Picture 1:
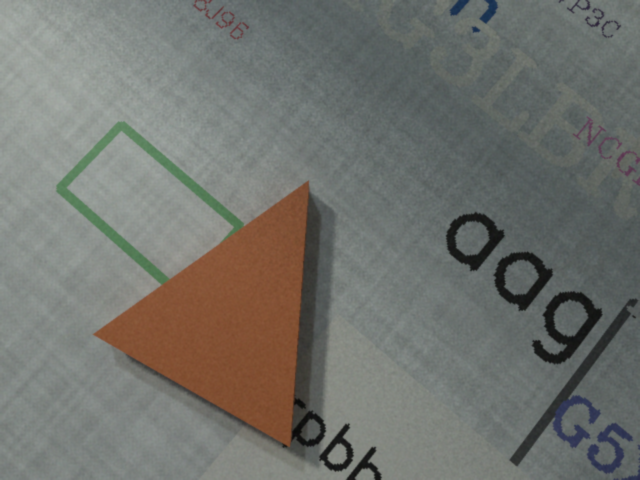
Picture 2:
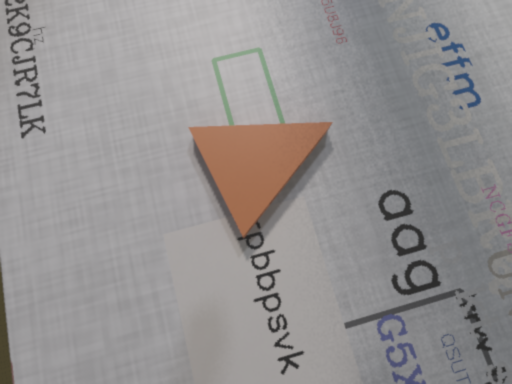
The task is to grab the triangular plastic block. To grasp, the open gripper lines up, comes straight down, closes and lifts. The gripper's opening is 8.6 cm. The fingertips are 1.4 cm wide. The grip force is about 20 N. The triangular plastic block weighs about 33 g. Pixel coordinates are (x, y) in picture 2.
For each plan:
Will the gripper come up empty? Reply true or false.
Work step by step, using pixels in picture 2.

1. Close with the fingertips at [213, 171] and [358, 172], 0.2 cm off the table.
Way in: a finger hits the triangular plastic block at [202, 155].
Answer: true
